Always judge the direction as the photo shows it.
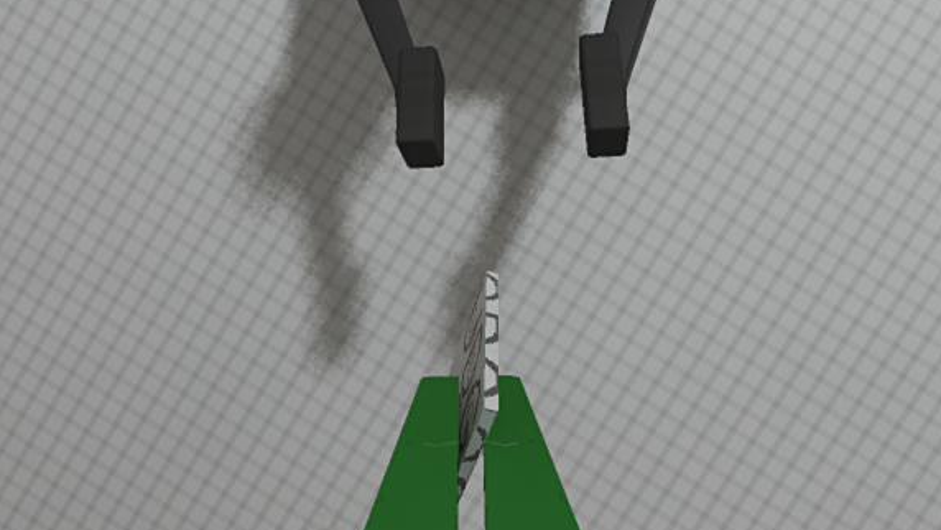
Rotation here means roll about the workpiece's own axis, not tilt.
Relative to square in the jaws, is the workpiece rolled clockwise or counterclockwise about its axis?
clockwise
